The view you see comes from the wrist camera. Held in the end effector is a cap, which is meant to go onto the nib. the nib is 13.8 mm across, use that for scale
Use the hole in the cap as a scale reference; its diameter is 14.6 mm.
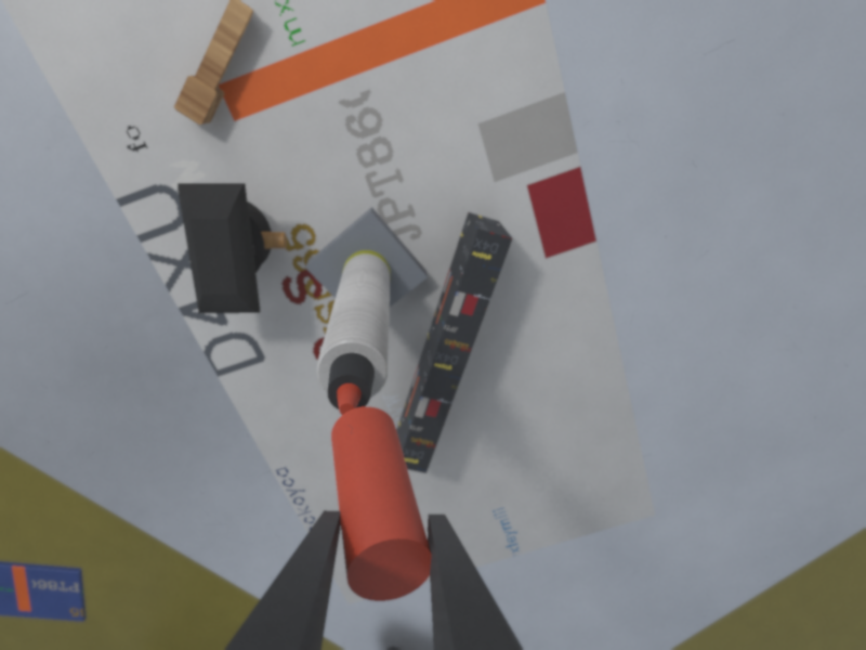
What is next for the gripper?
Tilt the cap's tail end 10° left, pivoting on its leading end. Move the cap 5 mm left and 1 mm closer to the camera. Then slide it straight on.
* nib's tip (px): [346, 409]
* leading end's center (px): [363, 432]
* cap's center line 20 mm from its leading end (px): [374, 486]
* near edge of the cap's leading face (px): [367, 406]
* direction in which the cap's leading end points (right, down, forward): [-0.22, -0.44, 0.87]
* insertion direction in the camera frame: [-0.05, -0.40, 0.91]
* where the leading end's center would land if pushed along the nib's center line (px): [365, 414]
